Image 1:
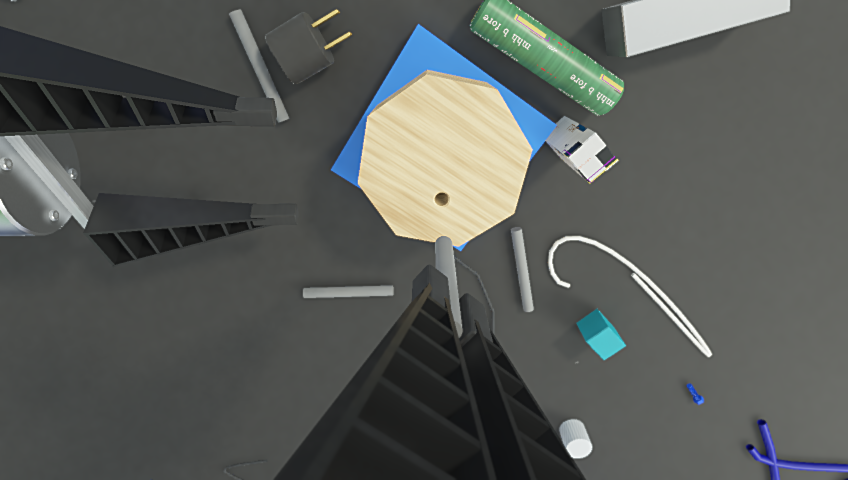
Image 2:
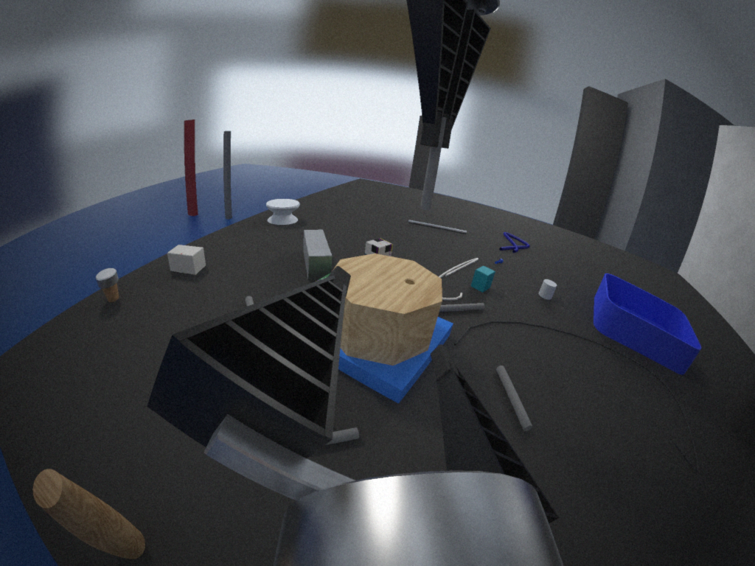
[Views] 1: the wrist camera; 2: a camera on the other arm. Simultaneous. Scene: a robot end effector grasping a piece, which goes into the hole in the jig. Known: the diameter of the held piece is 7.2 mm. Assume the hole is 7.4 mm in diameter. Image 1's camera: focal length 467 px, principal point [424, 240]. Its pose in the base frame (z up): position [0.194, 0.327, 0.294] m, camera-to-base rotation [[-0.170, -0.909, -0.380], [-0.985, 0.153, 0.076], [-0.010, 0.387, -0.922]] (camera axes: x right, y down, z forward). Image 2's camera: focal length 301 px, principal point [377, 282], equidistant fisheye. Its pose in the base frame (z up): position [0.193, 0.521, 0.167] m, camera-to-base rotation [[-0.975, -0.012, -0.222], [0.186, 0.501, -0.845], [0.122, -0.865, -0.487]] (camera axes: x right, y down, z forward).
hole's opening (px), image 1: [441, 199]
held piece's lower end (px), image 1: [443, 243]
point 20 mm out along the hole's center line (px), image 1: [442, 212]
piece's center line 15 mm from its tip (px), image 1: [444, 259]
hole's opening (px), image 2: [410, 281]
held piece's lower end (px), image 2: [425, 208]
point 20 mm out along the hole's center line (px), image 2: [415, 257]
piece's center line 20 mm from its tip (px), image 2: [430, 180]
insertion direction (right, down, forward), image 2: [-0.12, 0.87, 0.49]
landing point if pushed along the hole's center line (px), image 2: [411, 281]
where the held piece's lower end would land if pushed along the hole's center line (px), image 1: [440, 200]
